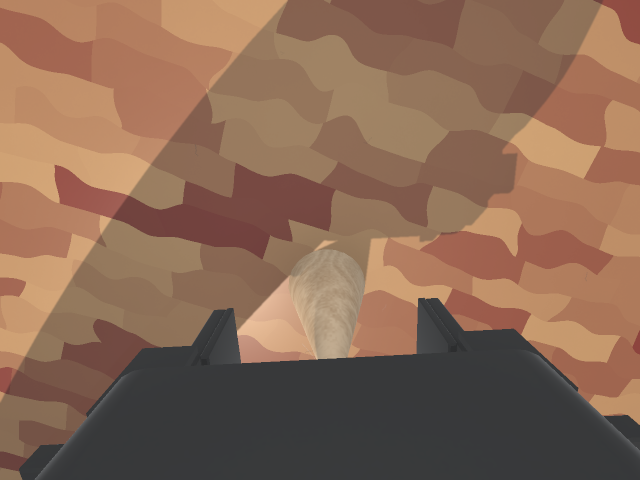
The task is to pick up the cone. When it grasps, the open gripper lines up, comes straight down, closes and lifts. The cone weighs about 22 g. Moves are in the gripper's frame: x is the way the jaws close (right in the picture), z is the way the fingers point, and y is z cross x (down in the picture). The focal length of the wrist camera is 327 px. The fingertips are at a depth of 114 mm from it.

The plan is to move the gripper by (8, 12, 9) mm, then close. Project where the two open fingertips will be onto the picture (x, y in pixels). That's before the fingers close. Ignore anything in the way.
(268, 352) and (430, 343)

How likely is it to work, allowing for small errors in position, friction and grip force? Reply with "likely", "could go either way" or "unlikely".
likely
